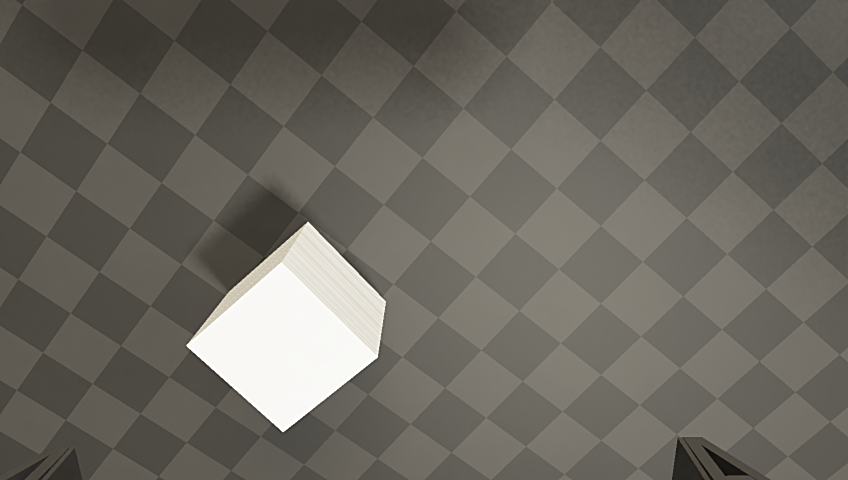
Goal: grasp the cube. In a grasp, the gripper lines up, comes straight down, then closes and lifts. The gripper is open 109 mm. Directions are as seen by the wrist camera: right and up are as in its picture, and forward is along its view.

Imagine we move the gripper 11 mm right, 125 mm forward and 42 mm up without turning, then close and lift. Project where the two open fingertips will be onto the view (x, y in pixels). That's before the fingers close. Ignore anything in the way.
(292, 242) and (567, 237)

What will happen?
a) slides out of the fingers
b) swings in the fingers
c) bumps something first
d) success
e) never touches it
c
